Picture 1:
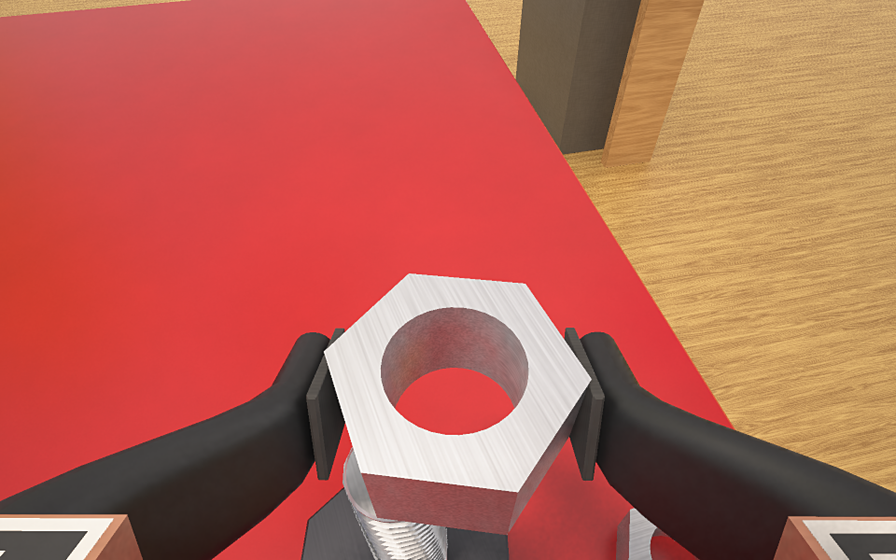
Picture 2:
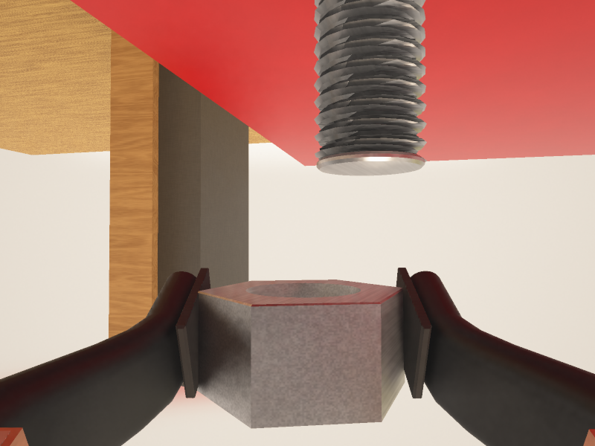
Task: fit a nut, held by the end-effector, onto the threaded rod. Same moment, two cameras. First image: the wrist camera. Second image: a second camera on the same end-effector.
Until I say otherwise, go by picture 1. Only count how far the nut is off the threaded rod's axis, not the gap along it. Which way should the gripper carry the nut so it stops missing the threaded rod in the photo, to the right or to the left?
It should carry it to the left.
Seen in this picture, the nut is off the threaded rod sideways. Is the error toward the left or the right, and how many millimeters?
Toward the right, 14.1 mm
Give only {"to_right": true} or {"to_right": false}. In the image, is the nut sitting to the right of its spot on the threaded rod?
{"to_right": true}
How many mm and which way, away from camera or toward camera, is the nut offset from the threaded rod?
3.2 mm toward the camera.
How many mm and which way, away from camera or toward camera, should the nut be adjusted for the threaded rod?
3.2 mm away from the camera.
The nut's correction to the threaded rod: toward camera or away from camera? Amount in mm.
Away from camera, 3.2 mm.
